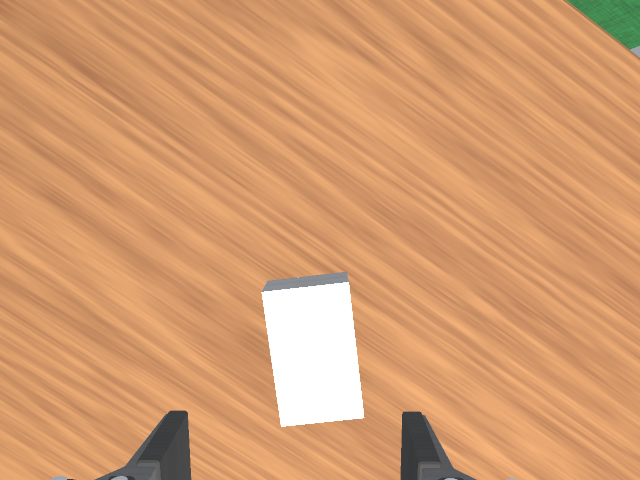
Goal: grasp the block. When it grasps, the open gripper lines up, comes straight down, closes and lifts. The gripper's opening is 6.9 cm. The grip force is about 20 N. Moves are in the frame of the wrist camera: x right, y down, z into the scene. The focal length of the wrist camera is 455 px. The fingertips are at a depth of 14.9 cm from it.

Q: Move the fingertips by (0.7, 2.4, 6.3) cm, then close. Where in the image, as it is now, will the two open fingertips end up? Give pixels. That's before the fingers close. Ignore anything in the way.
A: (243, 437) and (391, 438)

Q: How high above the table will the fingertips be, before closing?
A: 0.8 cm

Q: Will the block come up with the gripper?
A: No
